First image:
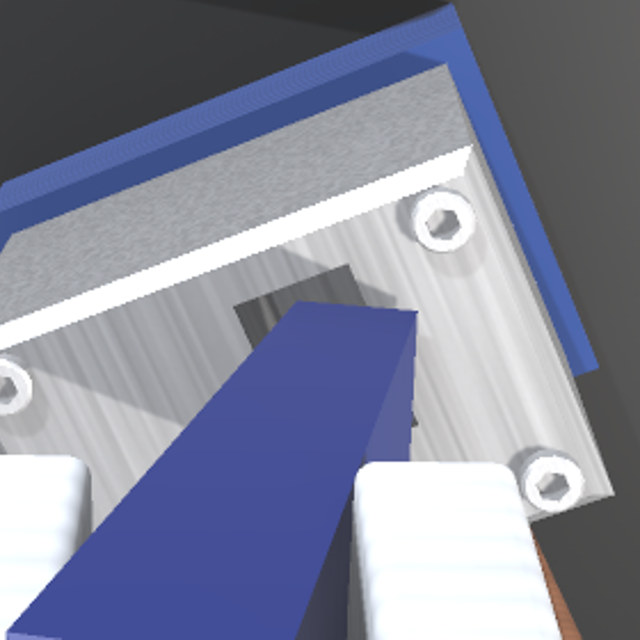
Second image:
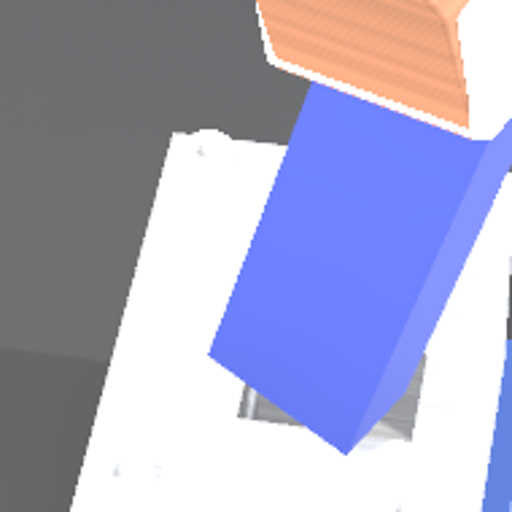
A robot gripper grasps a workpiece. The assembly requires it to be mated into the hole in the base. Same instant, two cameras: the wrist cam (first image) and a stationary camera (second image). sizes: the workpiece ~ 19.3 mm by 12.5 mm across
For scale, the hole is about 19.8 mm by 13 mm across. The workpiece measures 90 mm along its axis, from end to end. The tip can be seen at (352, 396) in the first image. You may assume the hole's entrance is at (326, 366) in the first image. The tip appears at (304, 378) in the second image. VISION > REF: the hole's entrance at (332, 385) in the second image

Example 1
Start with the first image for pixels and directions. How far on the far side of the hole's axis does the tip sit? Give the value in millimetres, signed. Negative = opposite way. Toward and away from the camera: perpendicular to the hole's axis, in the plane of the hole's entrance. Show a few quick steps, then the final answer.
The first image: tip at (352, 396), hole at (326, 366)
The second image: tip at (304, 378), hole at (332, 385)
Let g be the gap along the axis, d the offset away from the first image's camera, and s the offset to the right in the first image
s ≈ 2.7 mm
In the first image it looks 3.0 mm out along the axis: 0.43 g + 0.9 d - 0.02 s = 3.0
In the second image it looks 0.8 mm out along the axis: 0.64 g + 0.4 d - 0.66 s = 0.8
Solving: g = 2.7 mm, d = 2.1 mm
So: 2.1
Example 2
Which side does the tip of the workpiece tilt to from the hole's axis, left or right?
right
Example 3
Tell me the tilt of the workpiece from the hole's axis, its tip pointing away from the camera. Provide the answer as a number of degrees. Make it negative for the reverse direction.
13
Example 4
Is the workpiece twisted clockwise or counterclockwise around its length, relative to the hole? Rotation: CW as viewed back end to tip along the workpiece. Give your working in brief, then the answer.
Across its tip, its midline runs from (300, 391) to (406, 401)
Matched to the hole, that would run from (303, 413) to (402, 379)
So it's rolled about 24° clockwise
So: clockwise
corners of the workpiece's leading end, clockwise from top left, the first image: (304, 307), (410, 315), (401, 486), (296, 475)
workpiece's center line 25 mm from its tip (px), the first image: (321, 462)
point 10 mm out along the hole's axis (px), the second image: (332, 328)
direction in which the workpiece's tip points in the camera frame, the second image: [-0.17, 0.68, 0.71]
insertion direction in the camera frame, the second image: [0.09, 0.71, 0.69]
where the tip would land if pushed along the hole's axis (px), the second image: (304, 394)
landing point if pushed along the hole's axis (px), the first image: (352, 384)
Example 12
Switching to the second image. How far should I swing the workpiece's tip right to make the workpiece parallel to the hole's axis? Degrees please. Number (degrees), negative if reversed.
15
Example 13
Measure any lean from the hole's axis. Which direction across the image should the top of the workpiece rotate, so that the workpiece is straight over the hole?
Left
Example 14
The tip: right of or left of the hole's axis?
left
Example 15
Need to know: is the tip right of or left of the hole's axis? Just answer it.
left
